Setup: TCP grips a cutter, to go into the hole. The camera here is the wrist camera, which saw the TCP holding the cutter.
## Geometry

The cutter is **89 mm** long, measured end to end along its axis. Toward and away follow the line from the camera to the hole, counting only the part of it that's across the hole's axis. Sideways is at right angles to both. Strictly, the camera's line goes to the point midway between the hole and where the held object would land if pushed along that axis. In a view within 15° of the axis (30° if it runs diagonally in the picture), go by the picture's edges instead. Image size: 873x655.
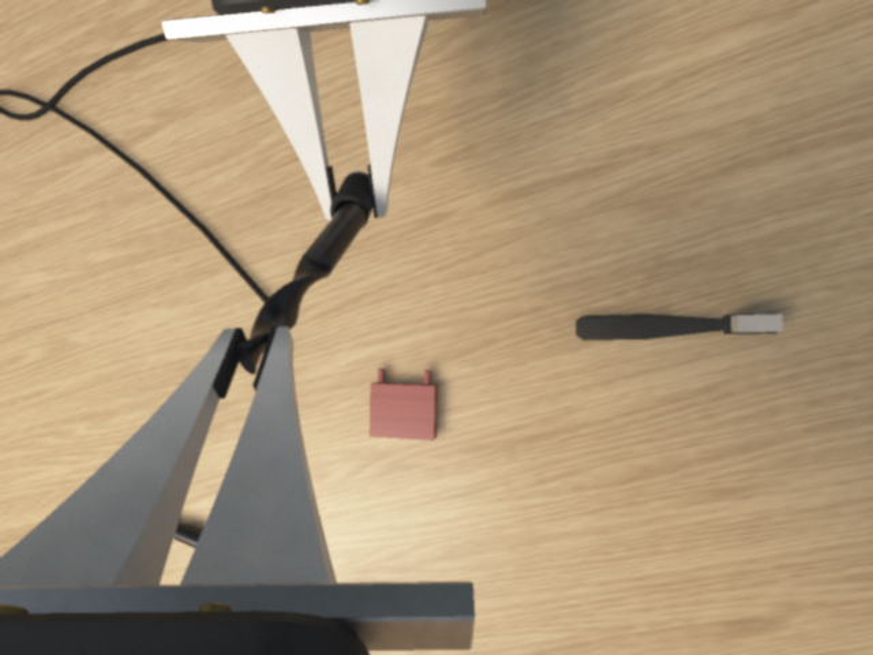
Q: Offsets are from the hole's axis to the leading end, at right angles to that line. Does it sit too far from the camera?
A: No.
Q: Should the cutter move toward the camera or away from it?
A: away
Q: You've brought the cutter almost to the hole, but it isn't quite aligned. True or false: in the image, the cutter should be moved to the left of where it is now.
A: True
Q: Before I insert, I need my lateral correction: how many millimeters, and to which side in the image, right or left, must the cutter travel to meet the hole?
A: 2 mm, left
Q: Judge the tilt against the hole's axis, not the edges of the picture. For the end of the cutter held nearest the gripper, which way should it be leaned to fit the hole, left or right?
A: right
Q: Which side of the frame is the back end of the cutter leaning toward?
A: Left
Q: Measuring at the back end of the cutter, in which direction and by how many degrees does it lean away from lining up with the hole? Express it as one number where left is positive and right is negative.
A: +7°
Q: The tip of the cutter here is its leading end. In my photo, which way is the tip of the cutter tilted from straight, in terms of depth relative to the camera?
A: Toward the camera
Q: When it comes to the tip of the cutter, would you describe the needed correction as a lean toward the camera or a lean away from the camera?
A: Away
